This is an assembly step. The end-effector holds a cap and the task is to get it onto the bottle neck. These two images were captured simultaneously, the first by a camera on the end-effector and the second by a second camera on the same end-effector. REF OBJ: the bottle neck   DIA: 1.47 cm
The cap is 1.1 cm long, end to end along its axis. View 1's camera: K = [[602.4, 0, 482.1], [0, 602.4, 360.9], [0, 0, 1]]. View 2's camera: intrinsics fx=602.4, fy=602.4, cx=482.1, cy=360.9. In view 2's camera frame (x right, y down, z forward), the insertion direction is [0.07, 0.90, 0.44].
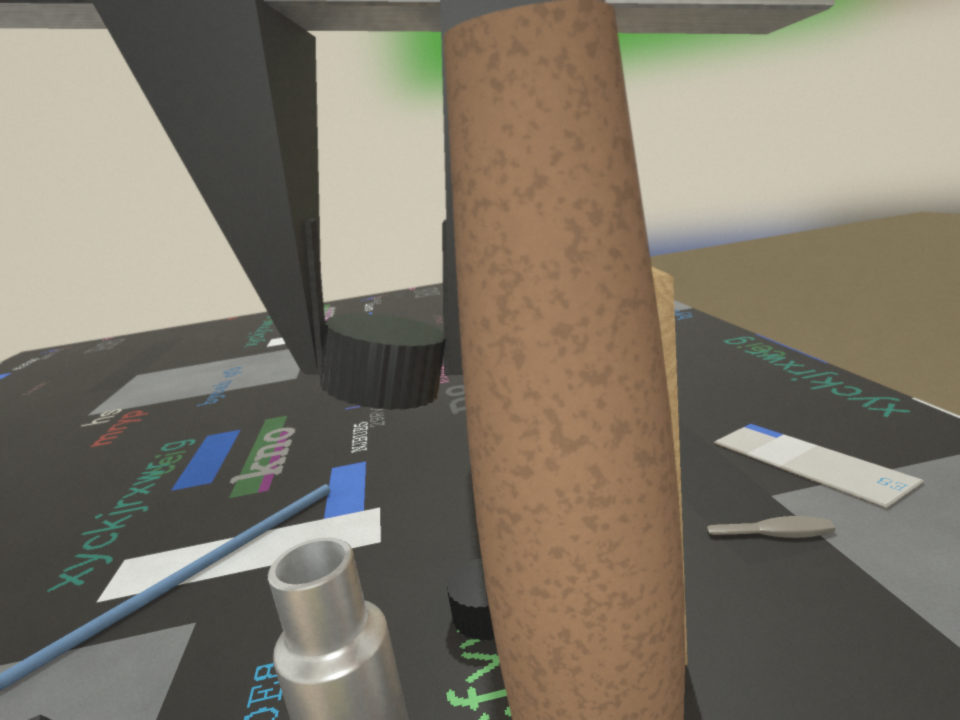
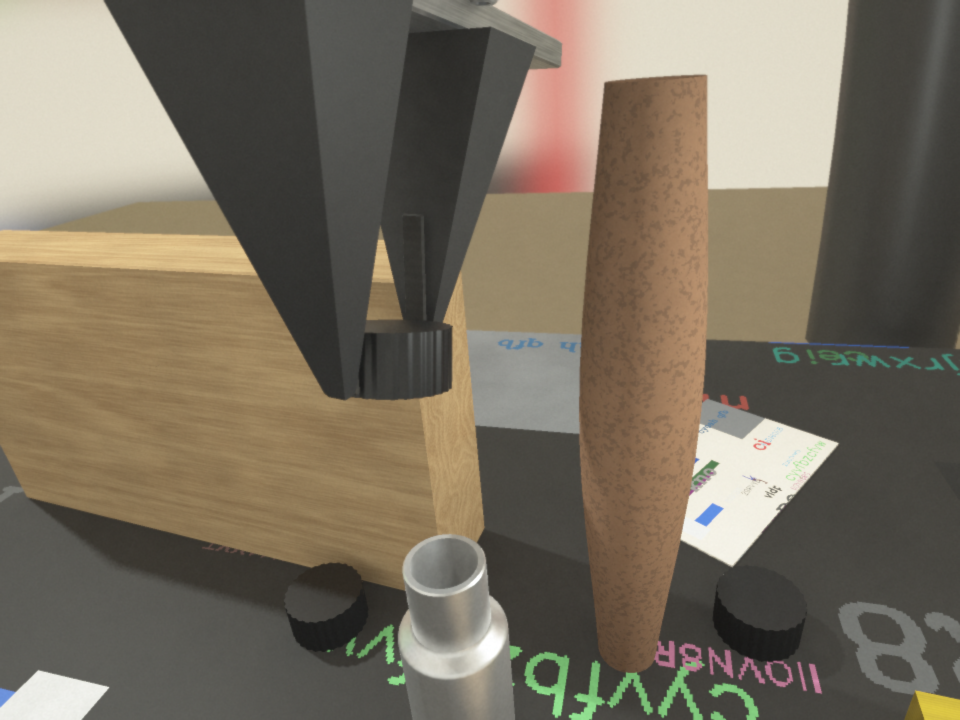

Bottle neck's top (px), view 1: (310, 561)
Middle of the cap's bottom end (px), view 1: (379, 387)
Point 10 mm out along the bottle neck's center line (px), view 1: (297, 512)
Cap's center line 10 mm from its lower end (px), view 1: (386, 335)
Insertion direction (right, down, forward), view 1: [0.13, 0.94, 0.31]
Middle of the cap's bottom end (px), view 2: (393, 386)
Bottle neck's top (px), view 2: (444, 562)
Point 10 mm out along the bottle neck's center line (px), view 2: (438, 517)
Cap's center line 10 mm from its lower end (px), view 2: (393, 333)
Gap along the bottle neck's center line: 25.1 mm
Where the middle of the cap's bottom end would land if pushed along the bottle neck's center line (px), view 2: (410, 493)
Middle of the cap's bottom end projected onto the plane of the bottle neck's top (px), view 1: (403, 504)
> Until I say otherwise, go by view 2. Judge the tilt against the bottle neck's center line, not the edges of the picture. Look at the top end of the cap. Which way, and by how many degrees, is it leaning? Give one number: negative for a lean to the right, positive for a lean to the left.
-7.8°
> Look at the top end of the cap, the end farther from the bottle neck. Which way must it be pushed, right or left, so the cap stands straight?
Left
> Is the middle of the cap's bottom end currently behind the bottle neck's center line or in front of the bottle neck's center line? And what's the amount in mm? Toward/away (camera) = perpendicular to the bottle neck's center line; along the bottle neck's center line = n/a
Behind, 20.8 mm
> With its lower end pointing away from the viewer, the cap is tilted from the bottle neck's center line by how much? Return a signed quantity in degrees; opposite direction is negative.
-15.1
